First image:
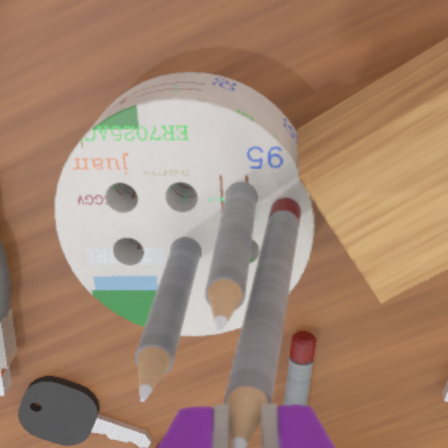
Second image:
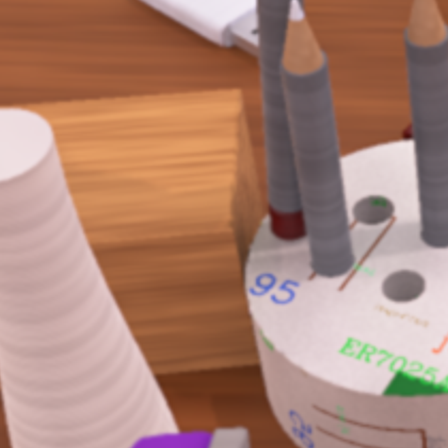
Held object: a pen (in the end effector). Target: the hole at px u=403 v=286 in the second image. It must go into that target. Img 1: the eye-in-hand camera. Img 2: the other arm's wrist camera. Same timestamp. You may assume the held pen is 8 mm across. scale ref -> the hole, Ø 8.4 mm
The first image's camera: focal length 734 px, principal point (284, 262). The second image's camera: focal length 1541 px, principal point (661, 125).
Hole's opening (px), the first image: (181, 197)
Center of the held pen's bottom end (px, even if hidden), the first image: (286, 210)
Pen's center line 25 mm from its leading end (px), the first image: (276, 256)
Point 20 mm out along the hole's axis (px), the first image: (169, 229)
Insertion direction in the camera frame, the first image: [0.01, -0.46, 0.89]
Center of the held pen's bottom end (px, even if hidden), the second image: (291, 229)
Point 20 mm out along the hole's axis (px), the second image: (395, 212)
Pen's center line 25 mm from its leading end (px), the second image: (286, 136)
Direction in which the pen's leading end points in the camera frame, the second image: [-0.13, 0.74, 0.66]
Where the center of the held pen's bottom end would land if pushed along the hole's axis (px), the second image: (291, 232)
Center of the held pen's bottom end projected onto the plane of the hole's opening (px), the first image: (286, 209)

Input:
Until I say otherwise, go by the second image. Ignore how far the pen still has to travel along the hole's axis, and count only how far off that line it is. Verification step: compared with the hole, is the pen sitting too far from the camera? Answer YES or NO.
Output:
YES

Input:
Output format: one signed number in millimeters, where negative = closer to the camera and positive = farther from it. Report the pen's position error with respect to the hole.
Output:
18.7

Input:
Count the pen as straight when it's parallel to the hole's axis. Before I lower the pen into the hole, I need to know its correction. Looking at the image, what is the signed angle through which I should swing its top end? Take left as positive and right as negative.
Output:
5°

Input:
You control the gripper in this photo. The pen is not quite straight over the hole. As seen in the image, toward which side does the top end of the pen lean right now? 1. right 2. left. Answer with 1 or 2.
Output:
1
